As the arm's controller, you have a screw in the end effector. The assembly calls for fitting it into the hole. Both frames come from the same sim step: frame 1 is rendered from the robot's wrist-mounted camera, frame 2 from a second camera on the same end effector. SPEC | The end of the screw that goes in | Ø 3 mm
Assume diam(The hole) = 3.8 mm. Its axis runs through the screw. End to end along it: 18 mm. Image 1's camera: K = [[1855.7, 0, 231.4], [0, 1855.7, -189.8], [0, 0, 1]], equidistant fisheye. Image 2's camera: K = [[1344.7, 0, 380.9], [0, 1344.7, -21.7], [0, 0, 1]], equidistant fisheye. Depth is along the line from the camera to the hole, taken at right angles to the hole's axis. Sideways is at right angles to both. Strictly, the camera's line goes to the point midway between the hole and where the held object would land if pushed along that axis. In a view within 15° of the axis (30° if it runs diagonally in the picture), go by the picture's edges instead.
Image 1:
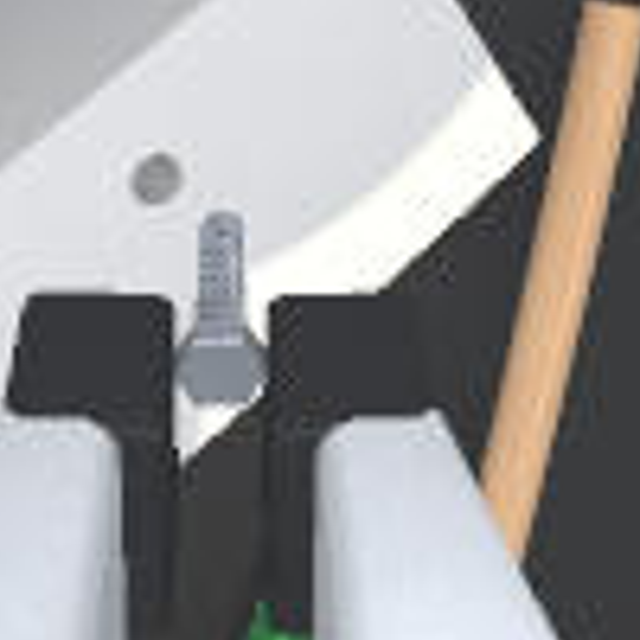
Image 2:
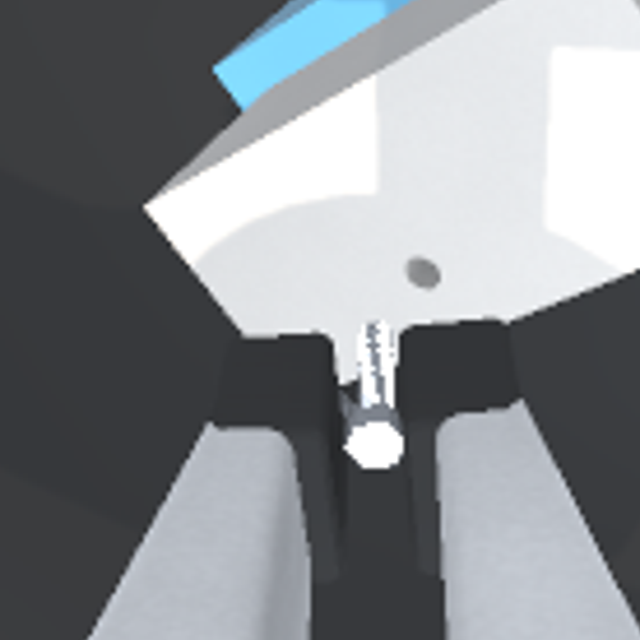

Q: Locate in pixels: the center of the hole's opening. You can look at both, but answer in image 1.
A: [156, 180]

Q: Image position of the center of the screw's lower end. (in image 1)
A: [221, 229]

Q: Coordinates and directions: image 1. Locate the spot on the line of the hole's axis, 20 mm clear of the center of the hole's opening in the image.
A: [287, 270]

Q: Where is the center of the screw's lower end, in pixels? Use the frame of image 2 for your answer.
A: [376, 335]

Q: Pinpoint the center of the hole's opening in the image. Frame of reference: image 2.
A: [422, 273]

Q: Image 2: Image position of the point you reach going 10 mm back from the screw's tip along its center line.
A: [376, 393]

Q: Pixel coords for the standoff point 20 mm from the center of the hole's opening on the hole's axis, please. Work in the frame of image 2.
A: [331, 401]

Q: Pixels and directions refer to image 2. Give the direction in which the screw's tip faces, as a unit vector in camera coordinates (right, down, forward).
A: [0.00, -0.25, 0.97]

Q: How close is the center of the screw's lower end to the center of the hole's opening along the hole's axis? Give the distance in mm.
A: 10.6 mm

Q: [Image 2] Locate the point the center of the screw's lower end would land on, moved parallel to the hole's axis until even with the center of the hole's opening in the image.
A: [422, 270]

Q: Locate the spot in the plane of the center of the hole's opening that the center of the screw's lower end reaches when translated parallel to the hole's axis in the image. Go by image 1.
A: [157, 184]

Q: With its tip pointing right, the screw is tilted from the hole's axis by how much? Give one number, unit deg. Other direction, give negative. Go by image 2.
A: -17

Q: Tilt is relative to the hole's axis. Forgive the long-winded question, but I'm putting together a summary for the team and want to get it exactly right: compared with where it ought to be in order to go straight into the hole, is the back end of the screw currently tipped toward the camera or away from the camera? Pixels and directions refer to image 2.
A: Toward

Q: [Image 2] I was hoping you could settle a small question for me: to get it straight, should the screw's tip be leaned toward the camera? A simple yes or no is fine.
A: Yes
